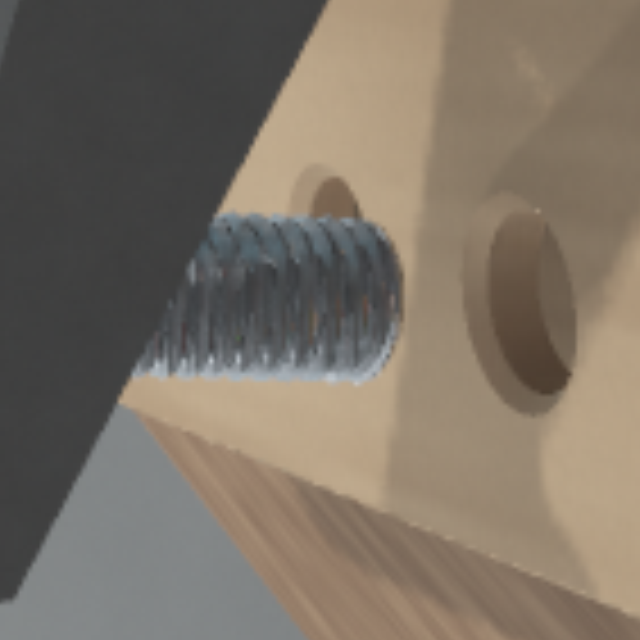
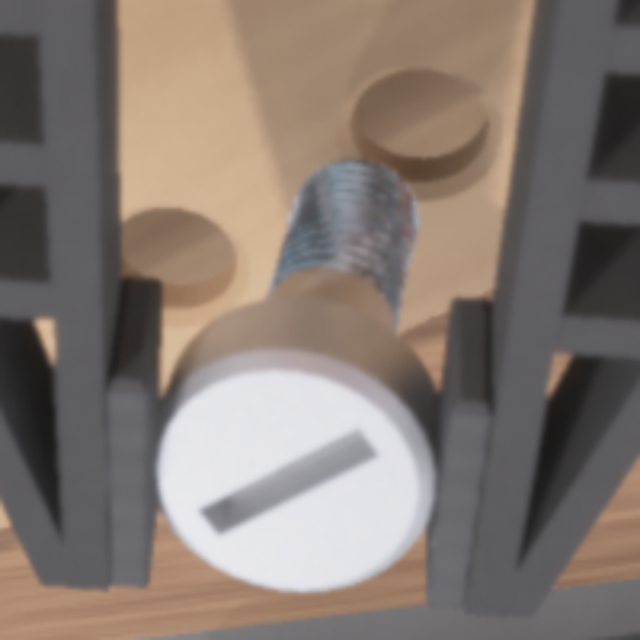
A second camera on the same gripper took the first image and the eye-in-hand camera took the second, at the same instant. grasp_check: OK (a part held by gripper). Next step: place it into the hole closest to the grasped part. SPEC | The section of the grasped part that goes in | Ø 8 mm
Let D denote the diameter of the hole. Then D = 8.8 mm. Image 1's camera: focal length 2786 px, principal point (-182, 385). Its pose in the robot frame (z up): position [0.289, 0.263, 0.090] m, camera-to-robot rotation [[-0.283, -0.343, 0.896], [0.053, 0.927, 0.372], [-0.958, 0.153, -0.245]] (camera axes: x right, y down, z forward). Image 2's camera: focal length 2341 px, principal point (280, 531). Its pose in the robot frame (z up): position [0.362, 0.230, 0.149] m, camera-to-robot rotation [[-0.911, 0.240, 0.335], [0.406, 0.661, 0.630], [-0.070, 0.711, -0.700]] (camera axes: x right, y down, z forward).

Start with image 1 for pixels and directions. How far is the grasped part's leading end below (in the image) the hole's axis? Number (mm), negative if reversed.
-1.3
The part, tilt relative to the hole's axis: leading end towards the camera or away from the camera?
away
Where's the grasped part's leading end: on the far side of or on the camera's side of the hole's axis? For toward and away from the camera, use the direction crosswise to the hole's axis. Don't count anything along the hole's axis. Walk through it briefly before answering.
Image 1: leading end at (366, 301), hole at (517, 305)
Image 2: leading end at (357, 211), hole at (419, 134)
Let g be the gap along the axis, d the offset away from image 1's camera, and s the offset downward in image 1
s ≈ -1.3 mm
In image 1 it looks 6.8 mm out along the axis: 0.88 g + 0.47 d = 6.8
In image 2 it looks -3.6 mm across the axis (right is positive): -0.68 d + 0.73 s = -3.6
Solving: g = 5.6 mm, d = 3.9 mm
Answer: far side
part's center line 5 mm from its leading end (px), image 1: (271, 297)
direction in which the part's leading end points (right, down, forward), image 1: [0.95, 0.02, 0.31]
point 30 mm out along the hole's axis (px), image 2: (403, 461)
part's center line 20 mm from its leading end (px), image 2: (313, 380)
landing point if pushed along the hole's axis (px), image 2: (361, 157)
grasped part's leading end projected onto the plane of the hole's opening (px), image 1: (473, 284)
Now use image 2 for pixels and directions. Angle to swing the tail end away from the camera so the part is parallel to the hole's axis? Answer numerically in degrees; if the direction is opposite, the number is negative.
+10
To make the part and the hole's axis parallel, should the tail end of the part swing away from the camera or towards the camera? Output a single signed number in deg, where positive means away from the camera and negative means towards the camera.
+10
